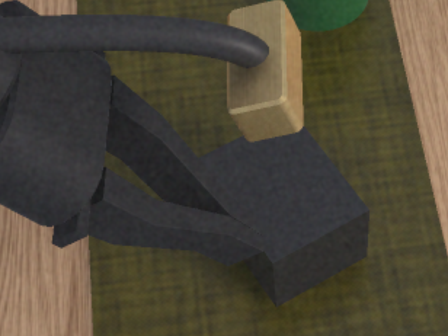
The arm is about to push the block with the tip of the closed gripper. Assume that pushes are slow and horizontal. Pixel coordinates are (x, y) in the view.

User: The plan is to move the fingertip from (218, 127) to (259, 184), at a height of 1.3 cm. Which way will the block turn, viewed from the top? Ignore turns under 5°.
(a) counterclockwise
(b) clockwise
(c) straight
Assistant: c
